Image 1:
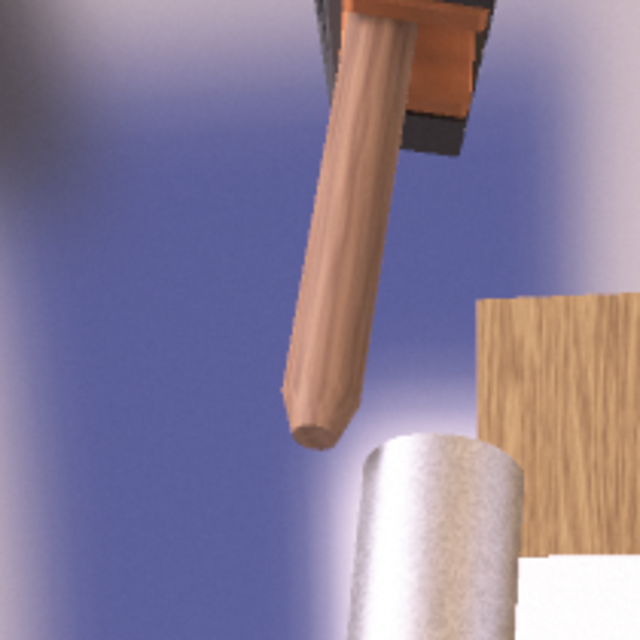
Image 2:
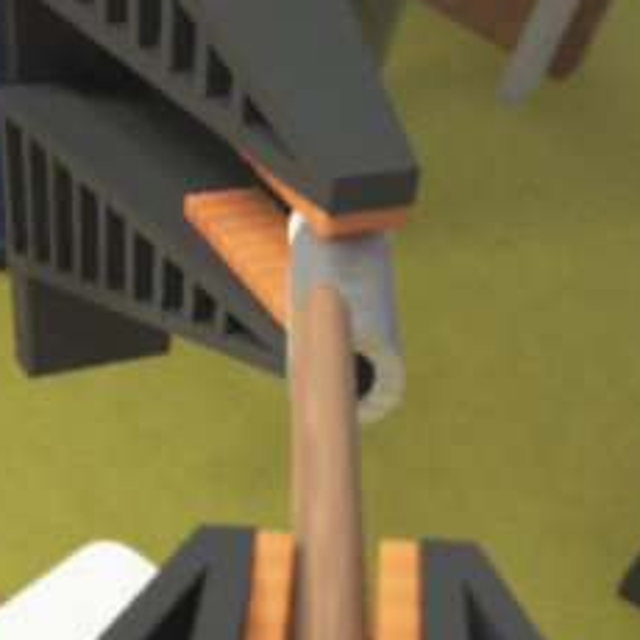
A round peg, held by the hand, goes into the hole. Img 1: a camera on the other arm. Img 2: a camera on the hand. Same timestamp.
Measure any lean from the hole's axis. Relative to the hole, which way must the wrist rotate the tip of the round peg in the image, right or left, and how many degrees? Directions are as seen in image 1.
Right, 3 degrees
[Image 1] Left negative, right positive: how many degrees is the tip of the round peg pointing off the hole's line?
-3°
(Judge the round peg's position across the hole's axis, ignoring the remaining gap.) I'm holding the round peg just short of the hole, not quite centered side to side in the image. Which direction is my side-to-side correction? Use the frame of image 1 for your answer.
Rightward.
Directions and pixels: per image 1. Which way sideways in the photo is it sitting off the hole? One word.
left
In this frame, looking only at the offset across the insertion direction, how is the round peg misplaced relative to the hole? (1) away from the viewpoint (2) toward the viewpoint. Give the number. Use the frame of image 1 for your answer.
2
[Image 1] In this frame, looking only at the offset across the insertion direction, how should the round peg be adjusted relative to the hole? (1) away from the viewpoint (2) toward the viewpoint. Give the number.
1
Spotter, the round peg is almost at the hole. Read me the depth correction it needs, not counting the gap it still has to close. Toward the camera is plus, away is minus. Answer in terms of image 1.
-2 mm
